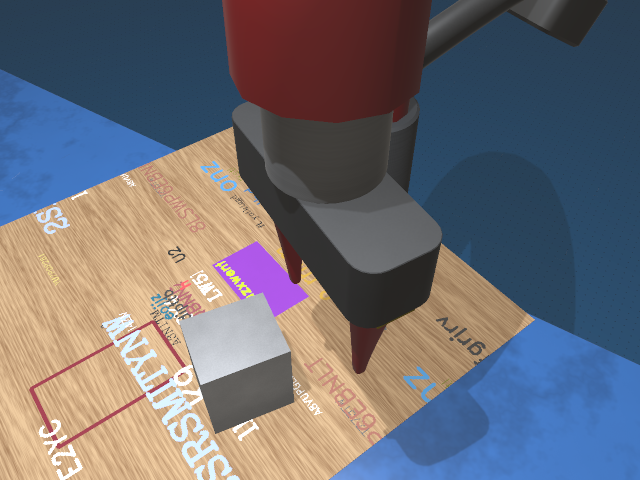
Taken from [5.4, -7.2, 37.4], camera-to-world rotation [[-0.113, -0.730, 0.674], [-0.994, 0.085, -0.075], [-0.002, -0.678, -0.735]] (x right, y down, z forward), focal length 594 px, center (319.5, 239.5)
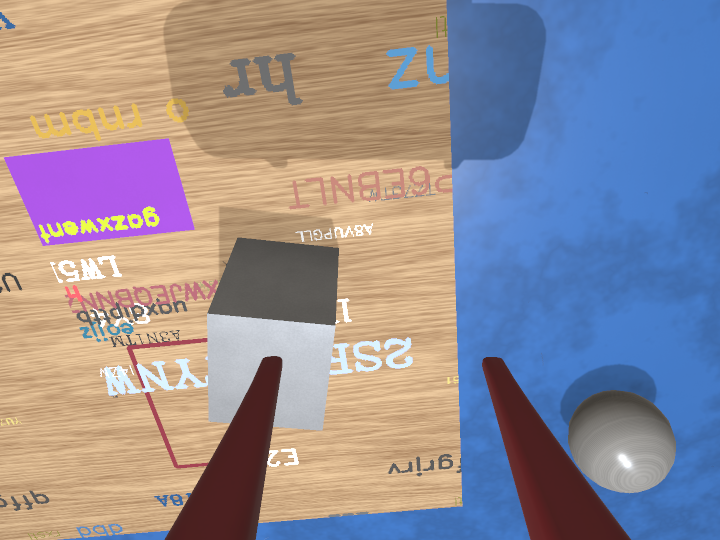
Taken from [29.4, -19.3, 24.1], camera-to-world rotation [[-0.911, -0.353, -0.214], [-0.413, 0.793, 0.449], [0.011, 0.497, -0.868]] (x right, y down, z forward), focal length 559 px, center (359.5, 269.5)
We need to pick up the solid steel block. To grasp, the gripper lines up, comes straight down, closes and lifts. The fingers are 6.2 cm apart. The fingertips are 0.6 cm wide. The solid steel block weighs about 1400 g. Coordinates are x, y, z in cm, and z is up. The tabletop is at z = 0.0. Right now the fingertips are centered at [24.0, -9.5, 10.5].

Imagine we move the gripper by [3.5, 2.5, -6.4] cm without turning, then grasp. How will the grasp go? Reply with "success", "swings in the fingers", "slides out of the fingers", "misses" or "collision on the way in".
slides out of the fingers
